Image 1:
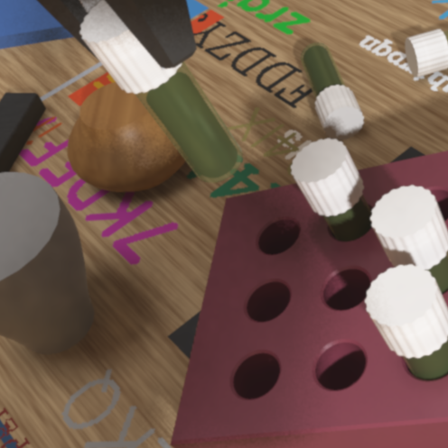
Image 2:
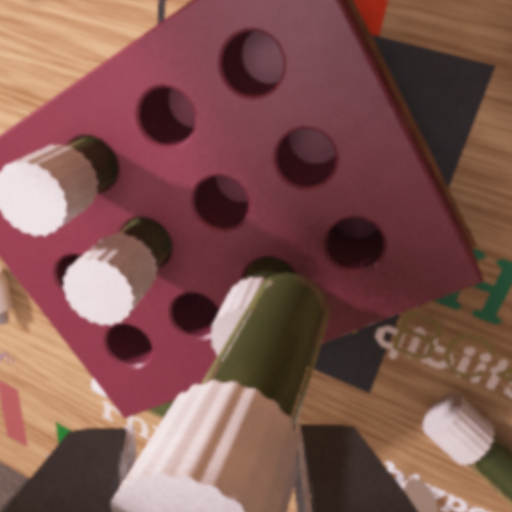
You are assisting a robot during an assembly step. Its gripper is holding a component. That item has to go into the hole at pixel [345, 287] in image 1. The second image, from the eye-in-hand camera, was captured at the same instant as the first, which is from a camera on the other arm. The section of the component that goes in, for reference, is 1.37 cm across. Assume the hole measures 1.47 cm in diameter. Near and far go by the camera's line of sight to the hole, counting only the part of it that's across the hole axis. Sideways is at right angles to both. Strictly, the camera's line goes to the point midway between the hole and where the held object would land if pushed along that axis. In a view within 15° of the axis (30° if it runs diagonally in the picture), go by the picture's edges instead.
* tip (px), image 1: (220, 164)
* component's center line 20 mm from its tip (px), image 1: (183, 111)
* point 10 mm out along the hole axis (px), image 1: (333, 267)
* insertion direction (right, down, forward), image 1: [0.36, 0.57, 0.74]
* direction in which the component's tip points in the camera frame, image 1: [0.33, 0.52, 0.79]
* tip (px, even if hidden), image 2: (292, 305)
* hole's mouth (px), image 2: (220, 203)
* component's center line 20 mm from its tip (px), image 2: (263, 370)
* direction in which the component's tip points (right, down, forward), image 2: [0.25, -0.34, 0.91]
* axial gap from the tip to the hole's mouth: 4.33 cm
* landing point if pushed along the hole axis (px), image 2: (317, 217)
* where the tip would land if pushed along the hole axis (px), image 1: (286, 259)
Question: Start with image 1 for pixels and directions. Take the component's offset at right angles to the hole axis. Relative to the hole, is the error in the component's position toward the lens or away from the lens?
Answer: Away from the lens
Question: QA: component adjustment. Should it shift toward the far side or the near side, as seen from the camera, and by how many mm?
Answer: Near side, 23.3 mm
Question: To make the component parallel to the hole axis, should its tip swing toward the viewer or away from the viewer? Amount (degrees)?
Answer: toward, 4.2°
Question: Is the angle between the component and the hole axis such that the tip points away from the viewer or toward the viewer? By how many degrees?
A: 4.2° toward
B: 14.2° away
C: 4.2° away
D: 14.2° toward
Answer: C
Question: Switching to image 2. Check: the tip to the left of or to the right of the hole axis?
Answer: right
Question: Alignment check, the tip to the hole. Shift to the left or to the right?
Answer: left
